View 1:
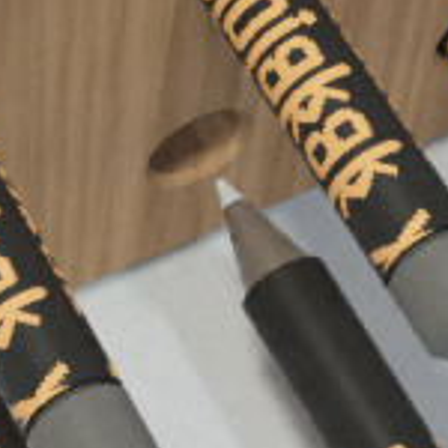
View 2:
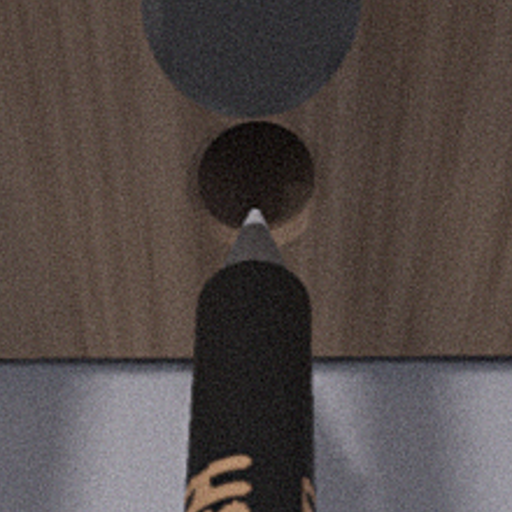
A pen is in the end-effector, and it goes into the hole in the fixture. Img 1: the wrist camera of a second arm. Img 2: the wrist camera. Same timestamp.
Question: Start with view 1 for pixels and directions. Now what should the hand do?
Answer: It's lined up and straight, so push it straight in.
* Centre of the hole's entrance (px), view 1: (199, 148)
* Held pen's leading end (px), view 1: (219, 181)
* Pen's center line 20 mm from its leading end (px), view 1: (307, 324)
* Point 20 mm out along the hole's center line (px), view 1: (285, 289)
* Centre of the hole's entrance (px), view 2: (256, 186)
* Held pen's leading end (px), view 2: (255, 214)
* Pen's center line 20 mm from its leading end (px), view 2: (252, 350)
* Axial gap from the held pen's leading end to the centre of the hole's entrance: 4.8 mm
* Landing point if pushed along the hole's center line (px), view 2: (255, 185)
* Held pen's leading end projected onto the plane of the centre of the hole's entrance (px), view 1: (198, 148)
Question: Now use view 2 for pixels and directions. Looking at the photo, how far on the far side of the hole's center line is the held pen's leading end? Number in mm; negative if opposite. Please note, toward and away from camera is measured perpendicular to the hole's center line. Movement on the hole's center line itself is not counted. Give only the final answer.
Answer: -0.1
